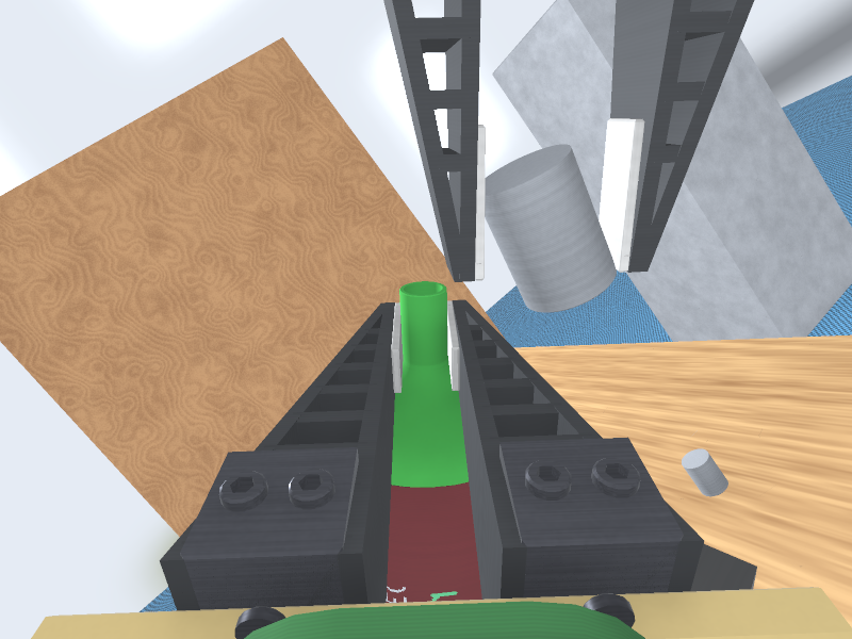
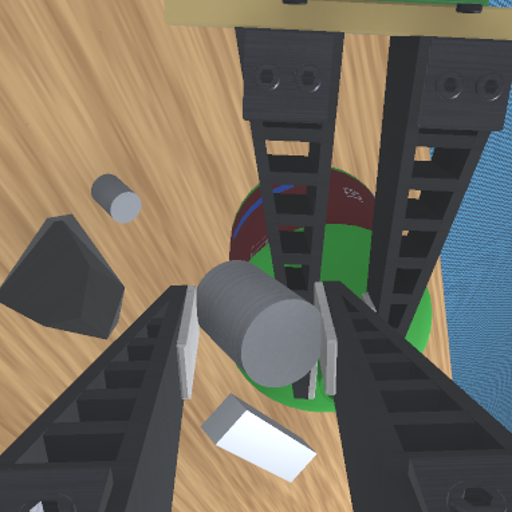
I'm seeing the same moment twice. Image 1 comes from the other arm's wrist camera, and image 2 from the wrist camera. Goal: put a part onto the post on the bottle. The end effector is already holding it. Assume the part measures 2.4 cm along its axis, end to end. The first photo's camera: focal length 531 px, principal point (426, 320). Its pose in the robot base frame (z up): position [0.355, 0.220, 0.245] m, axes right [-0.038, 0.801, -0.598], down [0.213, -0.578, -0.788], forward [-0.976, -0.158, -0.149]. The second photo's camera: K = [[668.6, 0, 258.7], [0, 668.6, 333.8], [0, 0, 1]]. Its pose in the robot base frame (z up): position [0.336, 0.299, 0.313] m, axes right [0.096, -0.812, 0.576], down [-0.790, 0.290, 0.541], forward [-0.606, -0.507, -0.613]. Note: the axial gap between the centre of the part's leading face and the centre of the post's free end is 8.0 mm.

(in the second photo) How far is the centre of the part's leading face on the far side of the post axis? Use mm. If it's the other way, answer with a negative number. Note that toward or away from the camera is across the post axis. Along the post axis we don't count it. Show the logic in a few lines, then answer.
The second photo: leading end at (231, 299), post at (342, 385)
The first photo: leading end at (569, 286), post at (423, 288)
Let g be the gap along the axis, d the offset away from the second photo's camera, and s the offset to the right in the second photo
s ≈ -22.7 mm
In the second photo it looks -22.9 mm out along the axis: 0.55 g + 0.83 d + 0.11 s = -22.9
In the first photo it looks -0.5 mm out along the axis: 0.95 g + 0.31 d - 0.05 s = -0.5
Solving: g = 8.0 mm, d = -29.9 mm
Answer: -29.9

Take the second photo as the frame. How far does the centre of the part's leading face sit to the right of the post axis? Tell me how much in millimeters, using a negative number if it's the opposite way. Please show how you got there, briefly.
Leading end at (231, 299), post at (342, 385)
Gap along the axis ≈ 8.0 mm
Pushed straight on, it lands at (232, 284)
Its miss has a component of 97.7 px left
Scale that way ≈ 4.31 px/mm
Offset = 97.7 / 4.31 = 22.7 mm
Answer: -22.7
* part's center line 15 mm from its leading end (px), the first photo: (540, 215)
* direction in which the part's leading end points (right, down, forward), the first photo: [0.45, 0.80, 0.39]
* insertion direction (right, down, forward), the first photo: [0.03, 0.93, 0.38]
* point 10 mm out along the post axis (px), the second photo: (348, 408)
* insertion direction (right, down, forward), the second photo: [-0.02, -0.47, 0.88]
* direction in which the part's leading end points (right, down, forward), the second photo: [-0.44, -0.38, 0.81]
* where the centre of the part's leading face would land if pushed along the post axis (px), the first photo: (566, 325)
